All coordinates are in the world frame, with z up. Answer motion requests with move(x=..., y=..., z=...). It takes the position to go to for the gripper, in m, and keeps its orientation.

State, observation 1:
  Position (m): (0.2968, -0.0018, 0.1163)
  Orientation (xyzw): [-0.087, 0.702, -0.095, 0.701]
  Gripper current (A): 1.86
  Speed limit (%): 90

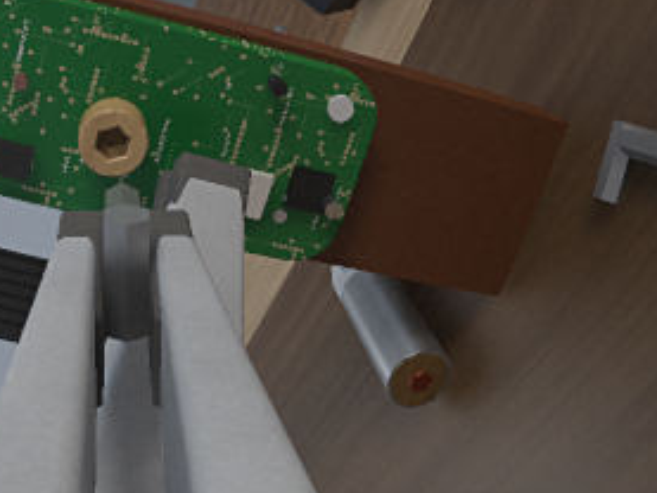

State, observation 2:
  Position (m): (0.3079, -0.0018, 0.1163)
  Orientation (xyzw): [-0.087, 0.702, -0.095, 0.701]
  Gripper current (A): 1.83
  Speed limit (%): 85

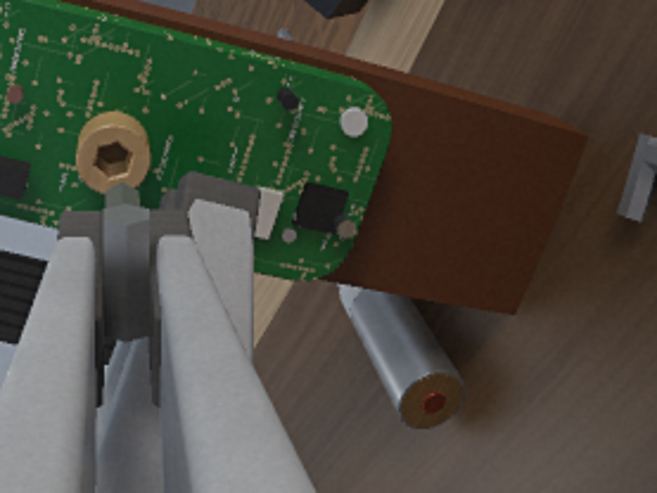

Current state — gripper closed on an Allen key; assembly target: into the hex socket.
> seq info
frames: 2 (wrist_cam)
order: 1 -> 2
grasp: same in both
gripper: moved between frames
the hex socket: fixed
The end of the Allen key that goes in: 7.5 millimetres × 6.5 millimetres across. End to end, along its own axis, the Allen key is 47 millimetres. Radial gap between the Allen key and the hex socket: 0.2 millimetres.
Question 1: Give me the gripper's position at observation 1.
(0.2968, -0.0018, 0.1163)
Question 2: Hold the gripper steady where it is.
move(x=0.3079, y=-0.0018, z=0.1163)
